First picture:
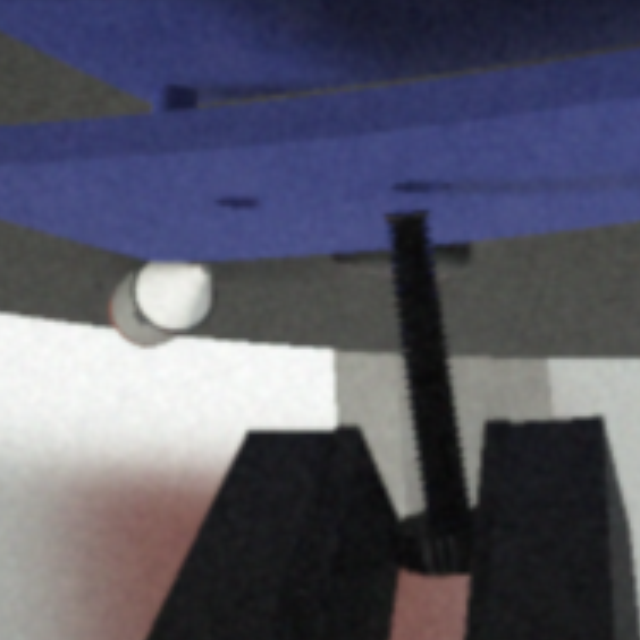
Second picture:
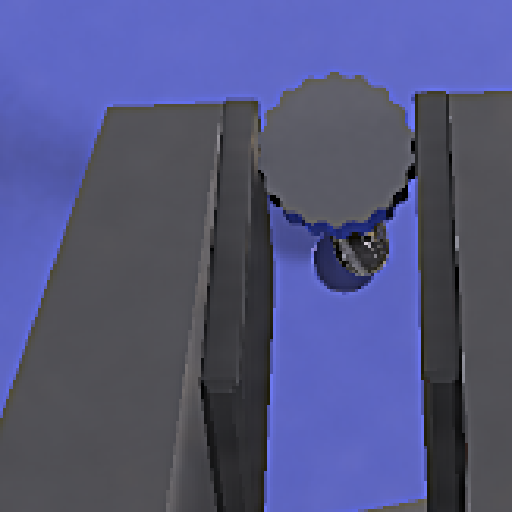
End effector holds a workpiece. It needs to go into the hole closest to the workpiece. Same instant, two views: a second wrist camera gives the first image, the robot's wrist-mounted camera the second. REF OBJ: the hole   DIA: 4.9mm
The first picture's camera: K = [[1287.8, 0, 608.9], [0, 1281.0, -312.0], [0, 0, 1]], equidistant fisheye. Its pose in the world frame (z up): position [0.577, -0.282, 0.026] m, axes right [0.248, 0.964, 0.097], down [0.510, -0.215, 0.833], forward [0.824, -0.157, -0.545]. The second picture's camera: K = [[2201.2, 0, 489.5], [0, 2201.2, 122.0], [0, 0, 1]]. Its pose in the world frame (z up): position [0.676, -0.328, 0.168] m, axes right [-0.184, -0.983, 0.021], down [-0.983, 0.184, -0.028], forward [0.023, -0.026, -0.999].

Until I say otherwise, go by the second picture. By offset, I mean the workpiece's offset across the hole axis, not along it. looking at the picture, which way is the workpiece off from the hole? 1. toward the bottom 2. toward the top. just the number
2
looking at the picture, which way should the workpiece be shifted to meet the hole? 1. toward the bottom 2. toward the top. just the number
1
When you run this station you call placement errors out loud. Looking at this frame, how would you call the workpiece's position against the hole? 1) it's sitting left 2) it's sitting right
2
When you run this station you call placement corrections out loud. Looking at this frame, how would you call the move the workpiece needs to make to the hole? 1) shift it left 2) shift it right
1
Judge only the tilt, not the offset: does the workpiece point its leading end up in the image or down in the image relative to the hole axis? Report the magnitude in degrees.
Down, 14°
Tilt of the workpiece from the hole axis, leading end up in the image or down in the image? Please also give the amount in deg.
Down, 14°
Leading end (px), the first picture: [406, 212]
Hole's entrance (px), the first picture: [421, 186]
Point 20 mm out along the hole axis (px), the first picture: [437, 435]
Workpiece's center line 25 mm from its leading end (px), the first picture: [448, 508]
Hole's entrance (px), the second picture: [344, 259]
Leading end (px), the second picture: [363, 250]
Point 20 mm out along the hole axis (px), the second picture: [330, 270]
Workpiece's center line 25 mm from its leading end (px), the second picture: [340, 167]
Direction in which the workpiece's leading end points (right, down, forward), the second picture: [0.00, 0.26, 0.97]
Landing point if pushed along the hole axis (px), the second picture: [364, 249]
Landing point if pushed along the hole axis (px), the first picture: [405, 189]
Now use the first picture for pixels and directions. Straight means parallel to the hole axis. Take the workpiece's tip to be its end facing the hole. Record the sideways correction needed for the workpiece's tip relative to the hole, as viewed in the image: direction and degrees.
Right, 4°
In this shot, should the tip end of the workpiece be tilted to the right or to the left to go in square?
It should be tilted to the right.
